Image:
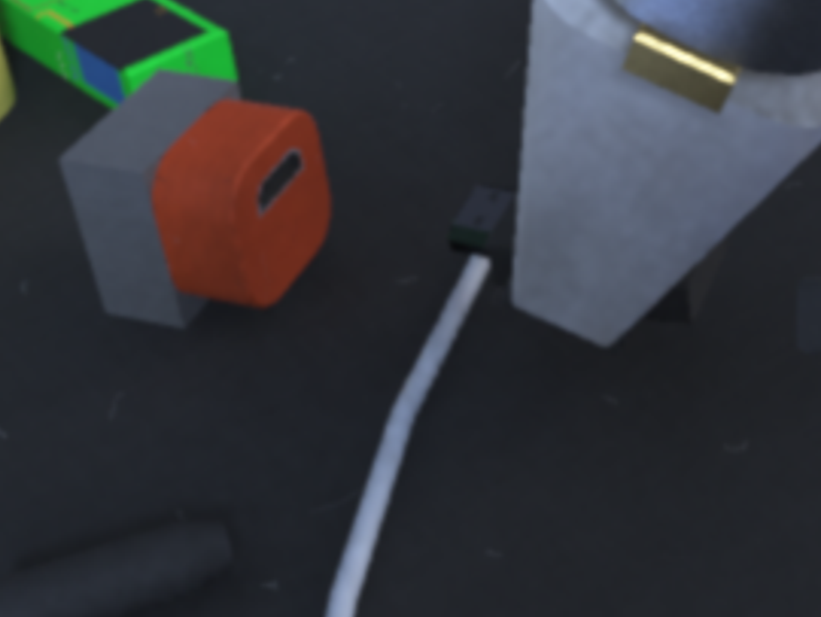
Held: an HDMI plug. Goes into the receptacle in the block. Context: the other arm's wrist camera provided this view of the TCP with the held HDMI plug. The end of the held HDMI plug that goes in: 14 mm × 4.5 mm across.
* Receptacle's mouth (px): (279, 178)
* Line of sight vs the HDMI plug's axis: 65 degrees
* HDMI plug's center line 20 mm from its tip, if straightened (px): (574, 231)
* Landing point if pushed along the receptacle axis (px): (295, 184)
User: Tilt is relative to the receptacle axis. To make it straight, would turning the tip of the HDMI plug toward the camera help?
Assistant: Yes
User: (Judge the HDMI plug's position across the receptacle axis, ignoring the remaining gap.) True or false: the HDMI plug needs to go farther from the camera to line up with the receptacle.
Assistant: False
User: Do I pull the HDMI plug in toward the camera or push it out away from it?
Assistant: Pull it in toward the camera, 6.0 mm.
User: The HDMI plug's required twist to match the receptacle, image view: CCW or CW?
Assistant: CW
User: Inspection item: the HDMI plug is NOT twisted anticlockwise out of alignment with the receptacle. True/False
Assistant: False
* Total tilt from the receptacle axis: 3 degrees
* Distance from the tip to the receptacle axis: 6.0 mm
